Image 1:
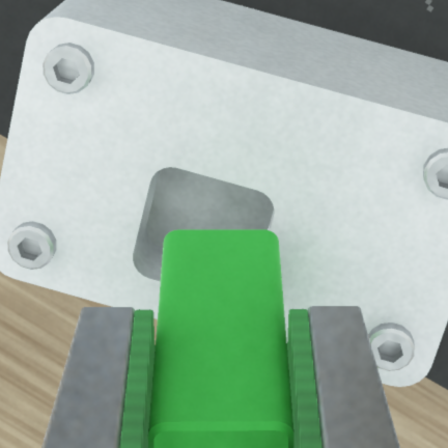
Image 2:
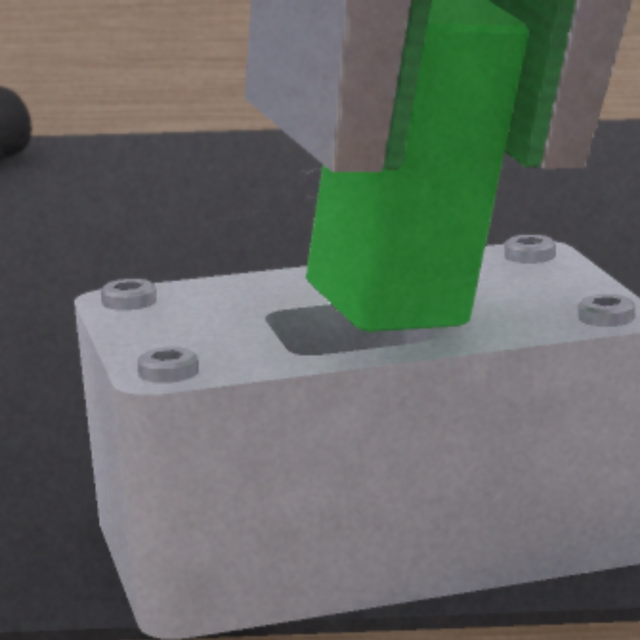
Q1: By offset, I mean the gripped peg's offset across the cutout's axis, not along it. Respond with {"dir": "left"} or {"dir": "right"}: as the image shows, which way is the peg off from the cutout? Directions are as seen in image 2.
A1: {"dir": "right"}
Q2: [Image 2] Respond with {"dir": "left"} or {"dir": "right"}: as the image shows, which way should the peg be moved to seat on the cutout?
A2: {"dir": "left"}
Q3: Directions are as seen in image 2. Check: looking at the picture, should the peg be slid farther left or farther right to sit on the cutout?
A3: Farther left
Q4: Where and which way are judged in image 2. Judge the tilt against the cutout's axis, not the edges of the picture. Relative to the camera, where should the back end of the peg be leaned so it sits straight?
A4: Away from the camera
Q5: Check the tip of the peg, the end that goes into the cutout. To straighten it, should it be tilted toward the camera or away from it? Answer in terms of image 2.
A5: Toward the camera
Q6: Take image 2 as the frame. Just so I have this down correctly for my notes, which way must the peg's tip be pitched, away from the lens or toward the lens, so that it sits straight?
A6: Toward
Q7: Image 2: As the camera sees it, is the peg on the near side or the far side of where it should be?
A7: the near side
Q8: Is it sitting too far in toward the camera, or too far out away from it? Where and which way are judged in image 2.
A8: Too far in toward the camera
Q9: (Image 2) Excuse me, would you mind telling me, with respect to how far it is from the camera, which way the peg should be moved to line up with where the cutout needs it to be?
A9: Farther from the camera
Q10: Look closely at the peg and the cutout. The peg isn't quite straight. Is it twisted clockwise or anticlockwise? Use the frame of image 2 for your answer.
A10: anticlockwise
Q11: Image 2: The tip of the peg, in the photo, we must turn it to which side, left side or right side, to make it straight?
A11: right
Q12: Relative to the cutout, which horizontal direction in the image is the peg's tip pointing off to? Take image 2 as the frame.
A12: Left
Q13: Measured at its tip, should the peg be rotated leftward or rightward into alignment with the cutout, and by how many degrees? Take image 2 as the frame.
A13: Rightward, 12°
